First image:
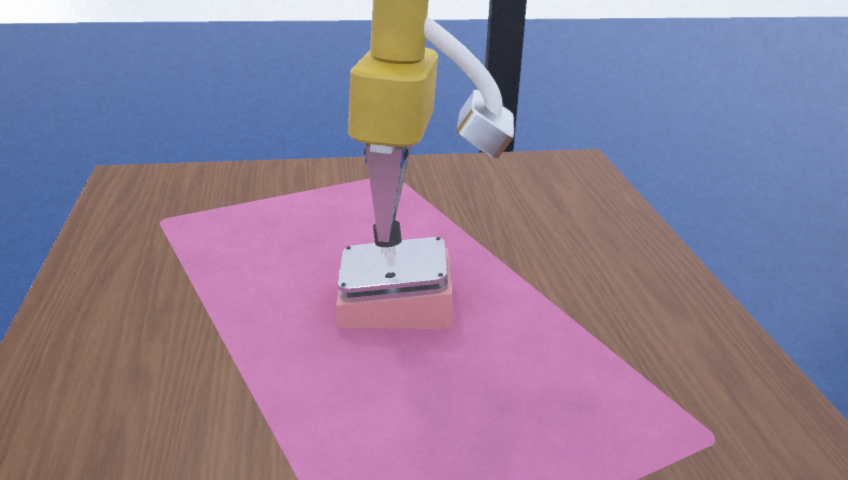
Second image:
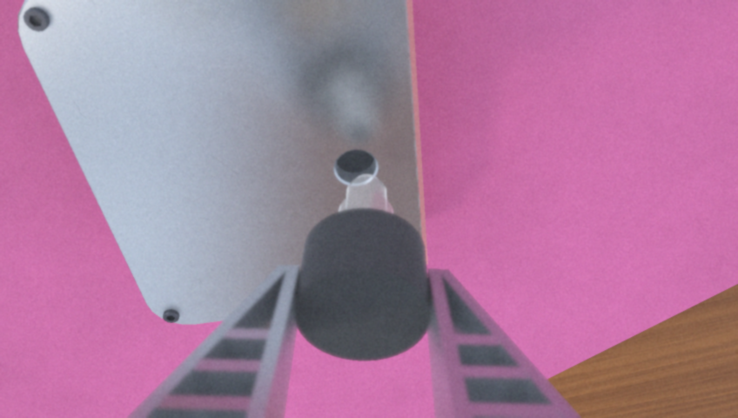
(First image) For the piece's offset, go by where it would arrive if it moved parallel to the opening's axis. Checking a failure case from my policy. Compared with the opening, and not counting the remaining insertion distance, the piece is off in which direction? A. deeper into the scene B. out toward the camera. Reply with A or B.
B
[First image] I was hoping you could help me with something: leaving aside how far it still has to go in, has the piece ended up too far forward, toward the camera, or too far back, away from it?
forward
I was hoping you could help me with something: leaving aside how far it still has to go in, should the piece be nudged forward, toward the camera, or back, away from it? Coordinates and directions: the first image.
back
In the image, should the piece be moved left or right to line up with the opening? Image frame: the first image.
Left
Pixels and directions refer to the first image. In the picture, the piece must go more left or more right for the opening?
More left
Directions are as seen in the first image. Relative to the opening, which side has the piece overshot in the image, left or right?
Right
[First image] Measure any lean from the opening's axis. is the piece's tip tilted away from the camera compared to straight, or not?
no
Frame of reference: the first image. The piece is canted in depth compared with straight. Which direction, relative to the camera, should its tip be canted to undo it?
Away from the camera
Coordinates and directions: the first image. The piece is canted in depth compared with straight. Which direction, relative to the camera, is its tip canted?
Toward the camera
